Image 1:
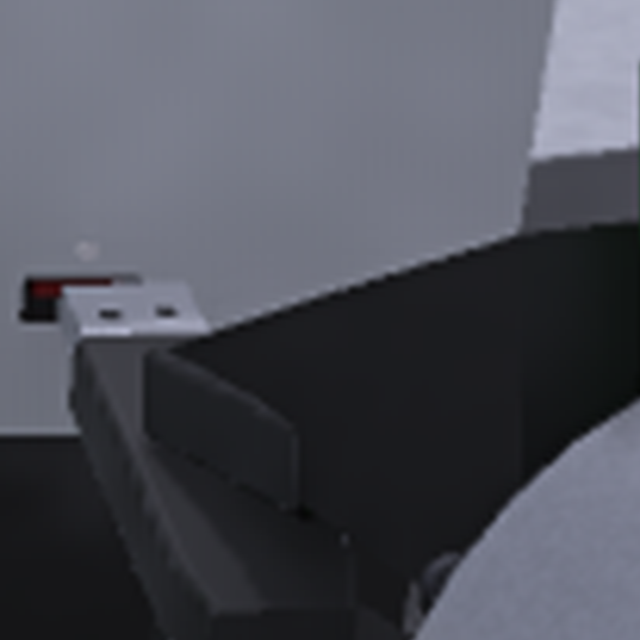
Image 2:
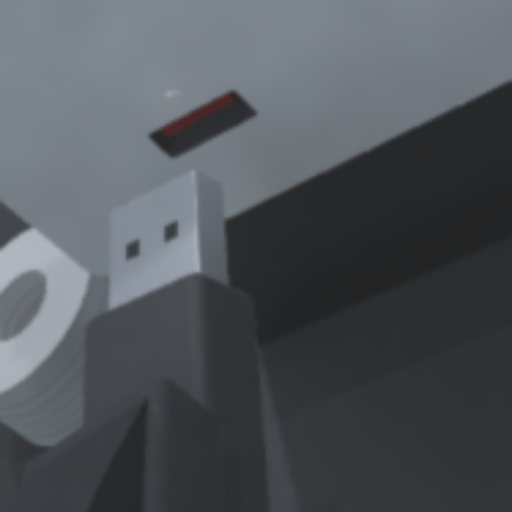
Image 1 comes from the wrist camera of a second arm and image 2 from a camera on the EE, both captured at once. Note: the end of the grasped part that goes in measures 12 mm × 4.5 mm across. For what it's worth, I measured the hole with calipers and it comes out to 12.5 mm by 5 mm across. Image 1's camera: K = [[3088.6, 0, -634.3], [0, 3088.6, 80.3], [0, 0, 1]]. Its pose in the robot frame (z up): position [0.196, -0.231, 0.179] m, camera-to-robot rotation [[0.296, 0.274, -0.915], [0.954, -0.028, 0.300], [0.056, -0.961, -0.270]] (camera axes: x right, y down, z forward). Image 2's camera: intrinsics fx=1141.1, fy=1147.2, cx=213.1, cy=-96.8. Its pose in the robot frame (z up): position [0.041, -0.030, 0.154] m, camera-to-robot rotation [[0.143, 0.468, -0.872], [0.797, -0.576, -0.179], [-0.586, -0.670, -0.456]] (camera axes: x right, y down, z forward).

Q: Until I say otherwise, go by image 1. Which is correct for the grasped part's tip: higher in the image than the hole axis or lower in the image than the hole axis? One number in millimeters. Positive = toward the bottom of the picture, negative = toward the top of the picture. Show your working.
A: Tip at (121, 302), hole at (81, 300)
Gap along the axis ≈ 13.2 mm
Pushed straight in, it lands at (74, 257)
Its miss has a component of 43.4 px toward the top of the picture
Scale that way ≈ 9.41 px/mm
Offset = 43.4 / 9.41 = 4.6 mm
Answer: -4.6
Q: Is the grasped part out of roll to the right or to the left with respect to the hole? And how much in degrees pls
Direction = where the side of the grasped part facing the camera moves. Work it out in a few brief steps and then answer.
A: Across its tip, its midline runs from (59, 304) to (183, 300)
Matched to the hole, that would run from (60, 299) to (182, 305)
So it's rolled about 6° to the left
Answer: left, 6°
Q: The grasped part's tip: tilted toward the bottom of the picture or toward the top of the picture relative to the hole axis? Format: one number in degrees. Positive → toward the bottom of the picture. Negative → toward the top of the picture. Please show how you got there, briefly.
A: Tip at (121, 302)
50 mm back along its center line: (271, 622)
If it were straight, that would be at (342, 515)
The difference has a component of 110.5 px toward the bottom of the picture
At about 11.34 px/mm, that's 110.5 / 11.34 = 9.7 mm
Its back end leans asin(9.7 / 50) = 11° that way, so its tip points toward the top of the picture
Answer: -11
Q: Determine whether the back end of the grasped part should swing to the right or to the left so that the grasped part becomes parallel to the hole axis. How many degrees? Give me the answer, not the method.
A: right, 5°
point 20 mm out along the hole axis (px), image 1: (154, 372)
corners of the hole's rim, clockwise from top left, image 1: (24, 275), (143, 277), (137, 324), (18, 322)
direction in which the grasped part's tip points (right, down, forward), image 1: [-0.03, -0.46, 0.89]
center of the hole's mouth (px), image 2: (202, 125)
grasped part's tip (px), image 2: (165, 196)
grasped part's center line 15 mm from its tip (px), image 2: (169, 339)
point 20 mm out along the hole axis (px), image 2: (200, 269)
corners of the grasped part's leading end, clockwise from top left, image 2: (109, 210), (194, 167), (223, 183), (139, 224)
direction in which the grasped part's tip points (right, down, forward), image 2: [-0.05, -0.72, 0.69]
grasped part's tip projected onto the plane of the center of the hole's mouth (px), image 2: (169, 106)
